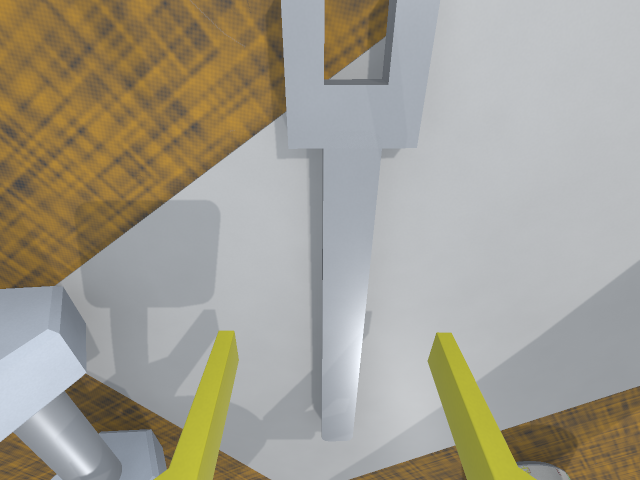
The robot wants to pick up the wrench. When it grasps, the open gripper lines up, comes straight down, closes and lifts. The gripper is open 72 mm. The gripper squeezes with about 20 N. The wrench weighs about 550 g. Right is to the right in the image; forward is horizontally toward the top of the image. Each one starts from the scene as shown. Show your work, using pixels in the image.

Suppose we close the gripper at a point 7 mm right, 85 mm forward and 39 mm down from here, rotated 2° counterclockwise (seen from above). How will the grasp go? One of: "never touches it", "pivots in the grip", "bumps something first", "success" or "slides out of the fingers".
Open fingertips: (245, 78) and (464, 77)
Their height above the table: 7 mm
Way in: clear.
The fingers overlap it by 5 mm from their tips.
Width at the pads: 44 mm
Once gripped, the pads press on it head-on.
Weight: about 550 g
Center of mass: (344, 279), 86 mm horizontally from the middle of where it's gripped
That's more twist than the pads can resist.
Answer: pivots in the grip

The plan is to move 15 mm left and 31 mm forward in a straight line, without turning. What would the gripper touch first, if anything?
Path of the gripper's tip: (335, 346) to (288, 281)
Height above the table: 46 mm to 46 mm
Nothing is in the way.
Answer: Nothing

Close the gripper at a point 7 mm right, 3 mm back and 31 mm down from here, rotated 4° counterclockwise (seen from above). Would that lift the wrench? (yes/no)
Open fingertips: (267, 297) and (427, 291)
Their height above the table: 16 mm
Way in: clear.
Between the pads: nothing. They close 3 mm short of it.
Answer: no
